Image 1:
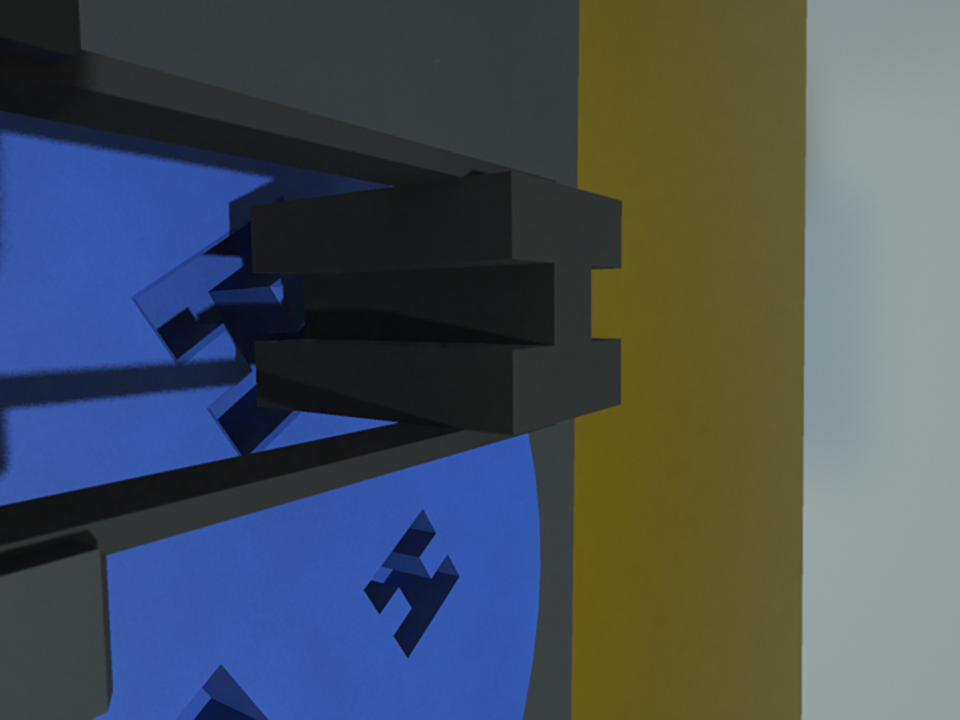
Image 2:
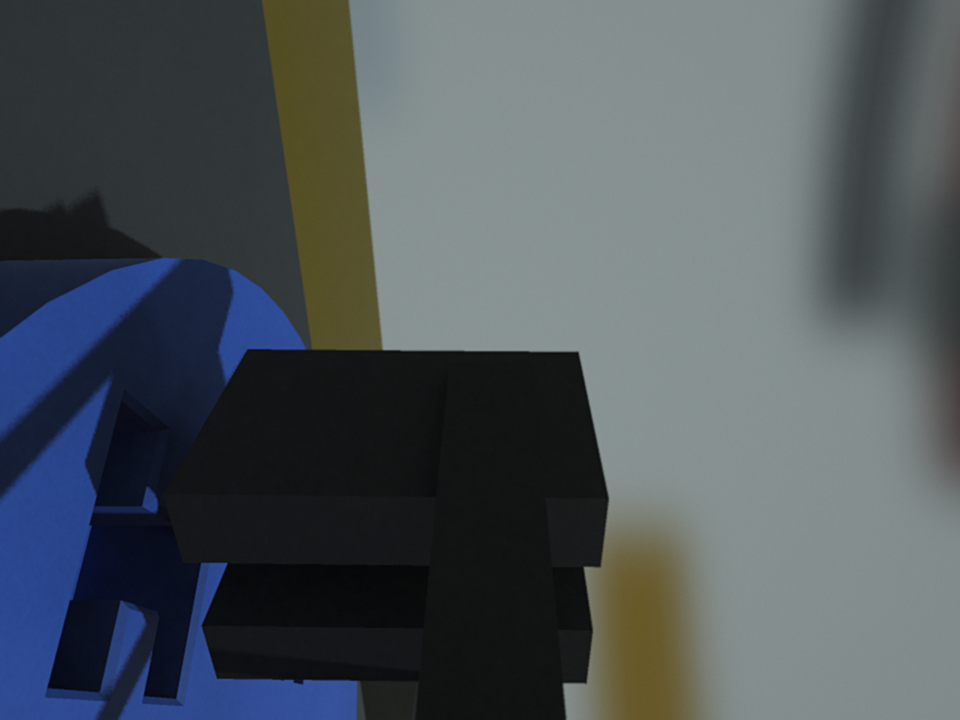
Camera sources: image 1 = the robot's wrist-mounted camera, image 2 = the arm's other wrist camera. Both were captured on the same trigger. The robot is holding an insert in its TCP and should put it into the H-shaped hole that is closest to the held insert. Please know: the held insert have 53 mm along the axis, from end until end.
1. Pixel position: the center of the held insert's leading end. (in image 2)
(233, 504)
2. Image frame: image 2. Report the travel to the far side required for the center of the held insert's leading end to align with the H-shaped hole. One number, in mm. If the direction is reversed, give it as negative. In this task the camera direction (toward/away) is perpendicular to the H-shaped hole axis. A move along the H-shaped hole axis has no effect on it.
-3.0
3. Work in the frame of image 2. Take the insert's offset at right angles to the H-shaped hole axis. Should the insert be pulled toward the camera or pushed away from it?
pulled
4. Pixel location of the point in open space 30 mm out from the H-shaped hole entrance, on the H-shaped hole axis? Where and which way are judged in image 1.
(377, 323)
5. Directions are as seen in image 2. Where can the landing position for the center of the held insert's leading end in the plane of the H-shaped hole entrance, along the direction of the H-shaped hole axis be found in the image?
(171, 505)
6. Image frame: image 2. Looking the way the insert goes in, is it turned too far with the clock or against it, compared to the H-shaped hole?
With it
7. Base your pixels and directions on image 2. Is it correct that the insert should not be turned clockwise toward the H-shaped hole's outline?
Yes
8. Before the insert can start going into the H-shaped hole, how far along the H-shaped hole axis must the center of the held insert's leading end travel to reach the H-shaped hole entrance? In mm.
9.6 mm
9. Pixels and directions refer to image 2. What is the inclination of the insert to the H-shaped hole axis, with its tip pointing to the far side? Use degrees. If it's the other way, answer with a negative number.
-2.3
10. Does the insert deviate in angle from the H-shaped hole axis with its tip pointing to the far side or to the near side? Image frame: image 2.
near side
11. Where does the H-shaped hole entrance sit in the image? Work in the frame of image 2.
(156, 560)
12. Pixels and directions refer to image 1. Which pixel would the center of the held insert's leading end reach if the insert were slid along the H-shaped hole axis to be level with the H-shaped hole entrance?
(295, 308)
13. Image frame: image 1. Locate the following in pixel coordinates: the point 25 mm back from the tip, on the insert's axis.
(429, 305)
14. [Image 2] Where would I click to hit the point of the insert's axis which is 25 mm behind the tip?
(397, 506)
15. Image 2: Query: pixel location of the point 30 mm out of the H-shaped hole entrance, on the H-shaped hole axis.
(359, 560)
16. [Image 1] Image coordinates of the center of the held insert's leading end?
(328, 306)
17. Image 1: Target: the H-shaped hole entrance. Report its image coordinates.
(264, 328)
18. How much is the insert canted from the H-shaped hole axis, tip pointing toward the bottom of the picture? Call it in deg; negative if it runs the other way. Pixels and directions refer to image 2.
-0.5
